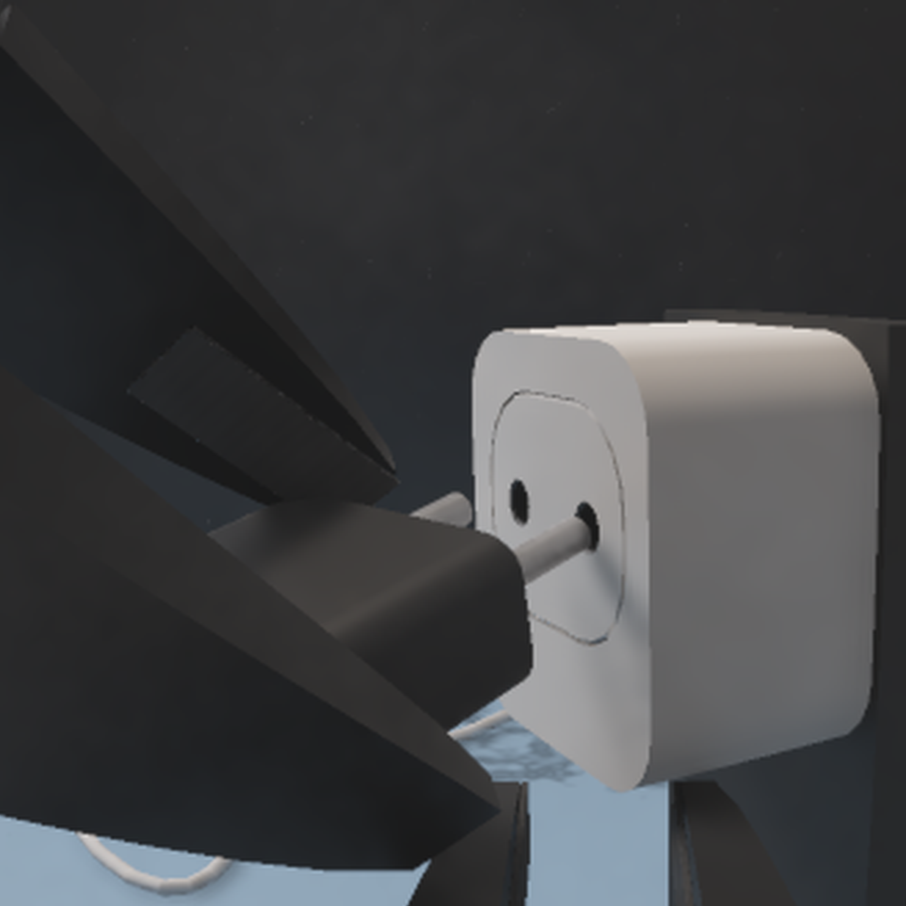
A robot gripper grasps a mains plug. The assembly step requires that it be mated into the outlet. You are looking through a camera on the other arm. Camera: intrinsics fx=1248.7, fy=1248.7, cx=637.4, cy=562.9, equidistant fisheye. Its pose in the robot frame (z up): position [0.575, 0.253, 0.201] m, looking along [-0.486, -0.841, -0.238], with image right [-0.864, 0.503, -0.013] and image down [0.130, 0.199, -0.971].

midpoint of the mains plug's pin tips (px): (518, 519)
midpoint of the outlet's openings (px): (551, 514)
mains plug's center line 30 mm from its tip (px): (339, 617)
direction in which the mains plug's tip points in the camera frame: [0.58, -0.37, 0.73]
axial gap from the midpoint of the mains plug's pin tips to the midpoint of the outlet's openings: 4.8 mm
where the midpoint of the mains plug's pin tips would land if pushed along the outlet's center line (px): (553, 515)
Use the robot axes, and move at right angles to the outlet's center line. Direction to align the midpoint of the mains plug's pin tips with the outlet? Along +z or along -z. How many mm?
0.0 mm
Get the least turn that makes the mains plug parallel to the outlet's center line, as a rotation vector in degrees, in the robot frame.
[0, -11, -23]
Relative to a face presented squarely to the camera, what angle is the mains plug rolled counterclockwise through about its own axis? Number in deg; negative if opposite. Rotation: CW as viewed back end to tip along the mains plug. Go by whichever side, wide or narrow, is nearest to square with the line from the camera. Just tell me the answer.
-30
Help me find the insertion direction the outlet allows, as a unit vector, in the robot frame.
[-1.00, 0.00, 0.00]
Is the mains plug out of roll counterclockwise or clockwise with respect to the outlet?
clockwise
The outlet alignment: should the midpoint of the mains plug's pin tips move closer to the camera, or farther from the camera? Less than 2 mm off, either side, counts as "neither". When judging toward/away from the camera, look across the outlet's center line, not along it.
neither
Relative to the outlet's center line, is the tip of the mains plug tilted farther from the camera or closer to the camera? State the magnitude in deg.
farther, 21°
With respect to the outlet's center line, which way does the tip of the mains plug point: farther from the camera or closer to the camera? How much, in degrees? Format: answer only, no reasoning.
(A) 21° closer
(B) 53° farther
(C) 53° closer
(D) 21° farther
D
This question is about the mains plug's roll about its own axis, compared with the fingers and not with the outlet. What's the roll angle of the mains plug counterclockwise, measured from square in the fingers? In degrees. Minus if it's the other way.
+27
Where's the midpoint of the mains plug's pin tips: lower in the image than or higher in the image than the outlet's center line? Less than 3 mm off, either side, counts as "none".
none
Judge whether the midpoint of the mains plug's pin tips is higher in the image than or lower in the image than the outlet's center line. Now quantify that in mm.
lower, 0.1 mm
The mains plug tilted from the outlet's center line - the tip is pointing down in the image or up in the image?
up
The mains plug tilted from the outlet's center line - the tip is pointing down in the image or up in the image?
up
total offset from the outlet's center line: 0.6 mm
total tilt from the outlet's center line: 26°
